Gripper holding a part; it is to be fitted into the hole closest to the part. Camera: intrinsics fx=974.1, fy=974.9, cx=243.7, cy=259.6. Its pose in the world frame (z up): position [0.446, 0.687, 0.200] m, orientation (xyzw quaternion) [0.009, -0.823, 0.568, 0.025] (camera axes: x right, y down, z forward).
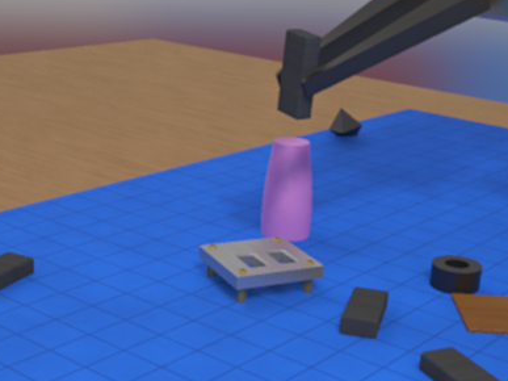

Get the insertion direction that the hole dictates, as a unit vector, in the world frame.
[0.00, 0.00, -1.00]

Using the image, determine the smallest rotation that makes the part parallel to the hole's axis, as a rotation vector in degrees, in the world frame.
[5, 3, 0]

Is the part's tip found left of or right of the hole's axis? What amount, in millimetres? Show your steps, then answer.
Lower end at (293, 114), hole at (282, 256)
Gap along the axis ≈ 77.7 mm
Pushed straight in, it lands at (283, 256)
Its miss has a component of 1.6 px right
Scale that way ≈ 1.85 px/mm
Offset = 1.6 / 1.85 = 0.9 mm
Final answer: Right, 0.9 mm

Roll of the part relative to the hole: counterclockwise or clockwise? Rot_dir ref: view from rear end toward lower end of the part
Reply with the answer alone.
Counterclockwise

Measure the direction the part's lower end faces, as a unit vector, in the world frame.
[0.04, -0.08, -1.00]

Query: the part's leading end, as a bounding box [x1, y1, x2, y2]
[276, 108, 310, 120]

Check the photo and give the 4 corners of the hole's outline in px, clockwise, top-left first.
(266, 251), (282, 249), (298, 261), (282, 263)

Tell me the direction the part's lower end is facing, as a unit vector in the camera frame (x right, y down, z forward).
[-0.10, 0.90, 0.43]

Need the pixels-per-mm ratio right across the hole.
1.9

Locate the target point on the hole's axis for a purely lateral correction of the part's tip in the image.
(291, 114)

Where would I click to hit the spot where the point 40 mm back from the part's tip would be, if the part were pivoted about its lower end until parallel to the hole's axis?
(299, 34)
